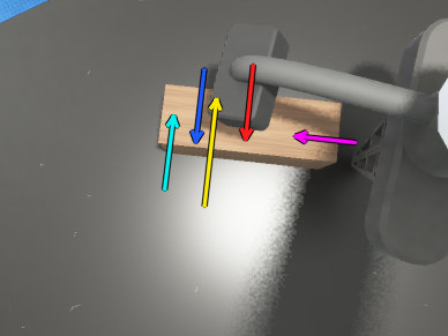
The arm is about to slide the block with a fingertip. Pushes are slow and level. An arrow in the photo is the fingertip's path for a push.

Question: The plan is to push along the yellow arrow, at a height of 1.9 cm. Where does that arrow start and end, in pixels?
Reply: From [204, 205] to [216, 99]

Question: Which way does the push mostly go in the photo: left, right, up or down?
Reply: up

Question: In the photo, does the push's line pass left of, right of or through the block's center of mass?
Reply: Left of it

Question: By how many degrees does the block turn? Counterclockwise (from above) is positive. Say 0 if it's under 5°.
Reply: -44
